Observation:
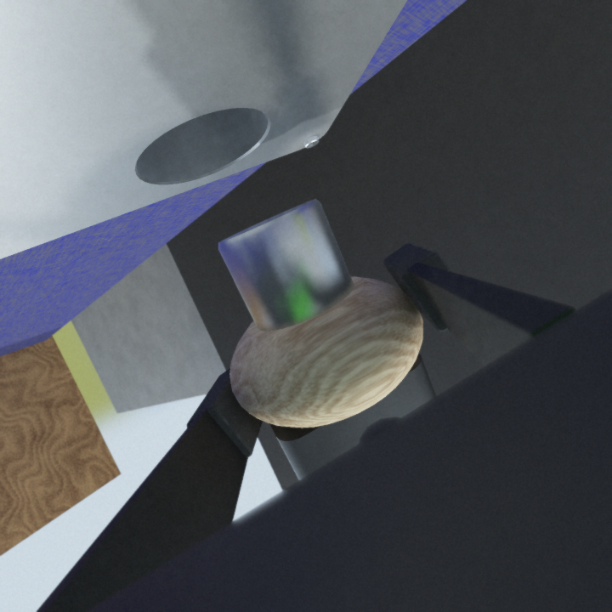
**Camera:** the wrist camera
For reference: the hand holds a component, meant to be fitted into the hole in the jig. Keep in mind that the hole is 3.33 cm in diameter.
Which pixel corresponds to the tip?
(267, 220)
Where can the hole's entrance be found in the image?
(205, 150)
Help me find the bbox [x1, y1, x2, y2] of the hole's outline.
[137, 109, 268, 183]
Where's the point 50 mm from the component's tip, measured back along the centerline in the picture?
(337, 376)
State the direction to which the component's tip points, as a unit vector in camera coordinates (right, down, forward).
[-0.40, -0.88, -0.26]
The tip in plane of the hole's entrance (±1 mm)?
no
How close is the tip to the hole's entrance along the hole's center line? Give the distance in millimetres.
20 mm
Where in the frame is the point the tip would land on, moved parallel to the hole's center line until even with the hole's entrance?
(235, 151)
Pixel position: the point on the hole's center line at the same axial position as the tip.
(240, 226)
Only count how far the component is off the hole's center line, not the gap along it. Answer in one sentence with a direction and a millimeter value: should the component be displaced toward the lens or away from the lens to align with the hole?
It should be displaced 8 mm toward the lens.
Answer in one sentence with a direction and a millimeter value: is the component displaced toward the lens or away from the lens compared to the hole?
It is displaced 8 mm away from the lens.
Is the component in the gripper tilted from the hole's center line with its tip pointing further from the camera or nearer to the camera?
nearer
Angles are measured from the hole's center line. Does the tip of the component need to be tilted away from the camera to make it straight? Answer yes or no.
yes
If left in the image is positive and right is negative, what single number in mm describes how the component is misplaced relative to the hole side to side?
-7 mm
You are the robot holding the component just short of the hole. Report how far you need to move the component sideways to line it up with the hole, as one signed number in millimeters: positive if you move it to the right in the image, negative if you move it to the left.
-7 mm
